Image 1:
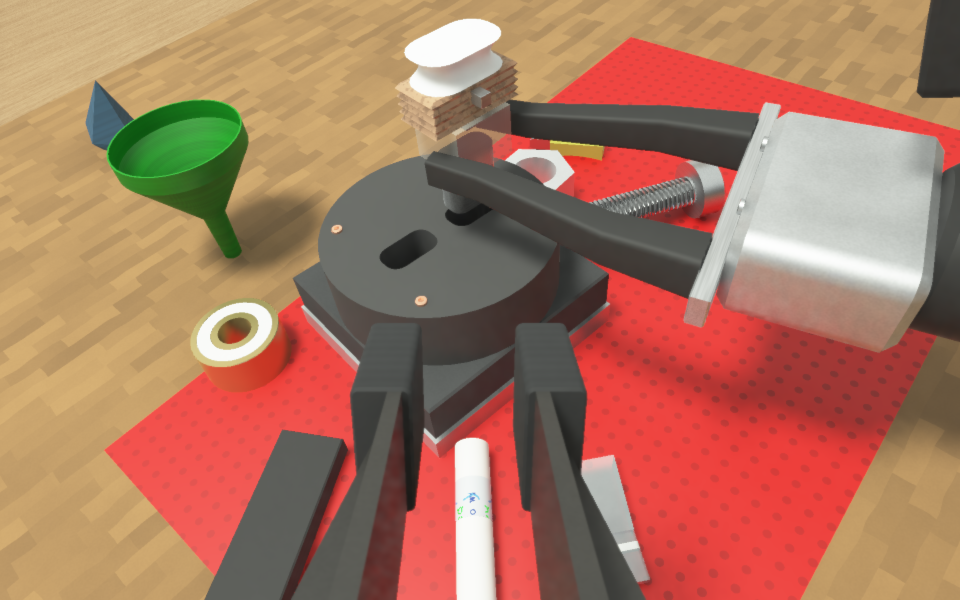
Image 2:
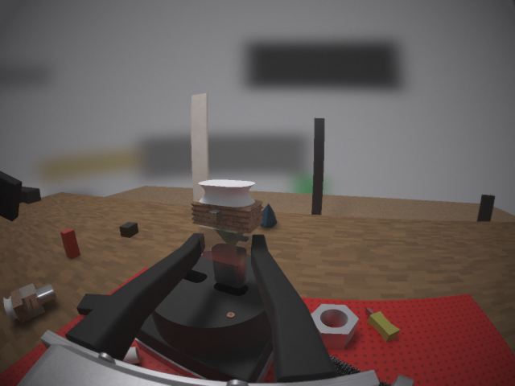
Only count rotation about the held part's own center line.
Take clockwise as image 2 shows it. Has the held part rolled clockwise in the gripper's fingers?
Yes
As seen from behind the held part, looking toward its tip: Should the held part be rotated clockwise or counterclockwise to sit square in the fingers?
Counterclockwise
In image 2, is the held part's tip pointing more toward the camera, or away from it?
Away
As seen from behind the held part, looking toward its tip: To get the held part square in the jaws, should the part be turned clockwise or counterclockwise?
Counterclockwise
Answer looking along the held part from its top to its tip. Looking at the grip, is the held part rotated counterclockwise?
No
